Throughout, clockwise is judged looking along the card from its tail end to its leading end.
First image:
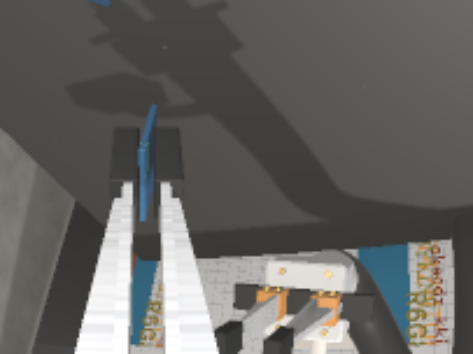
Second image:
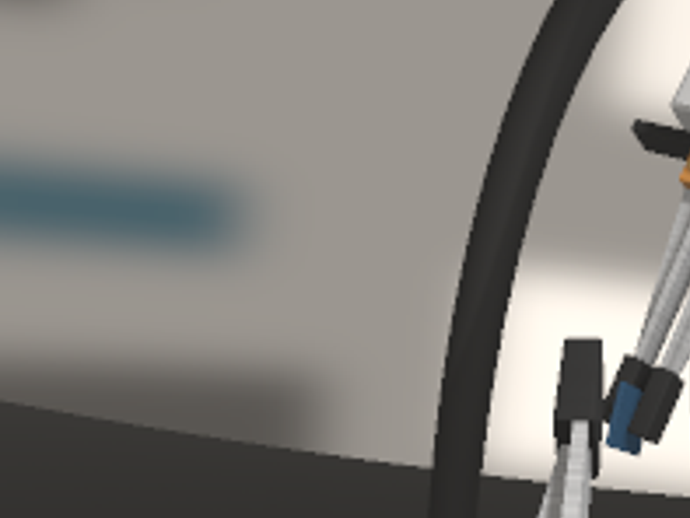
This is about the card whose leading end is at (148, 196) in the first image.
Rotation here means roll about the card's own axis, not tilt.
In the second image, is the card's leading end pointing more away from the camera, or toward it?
Toward
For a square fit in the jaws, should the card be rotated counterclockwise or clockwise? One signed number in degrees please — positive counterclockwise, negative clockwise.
10
